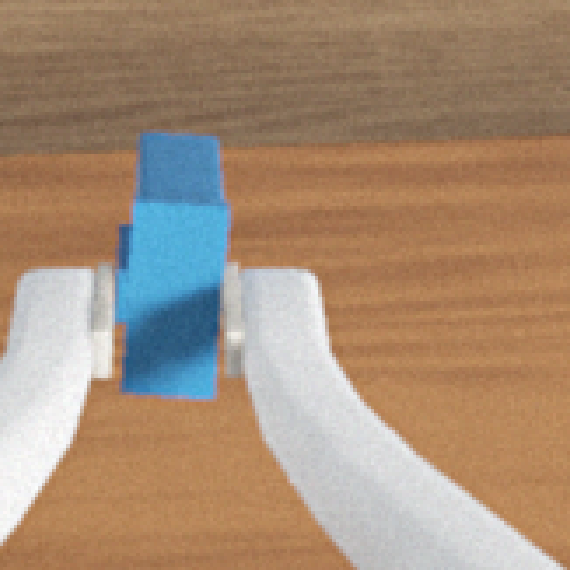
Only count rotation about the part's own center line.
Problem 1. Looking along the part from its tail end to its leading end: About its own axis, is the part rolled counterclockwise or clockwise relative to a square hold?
Clockwise
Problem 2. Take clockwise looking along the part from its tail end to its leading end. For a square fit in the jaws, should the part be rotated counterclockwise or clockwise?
Counterclockwise
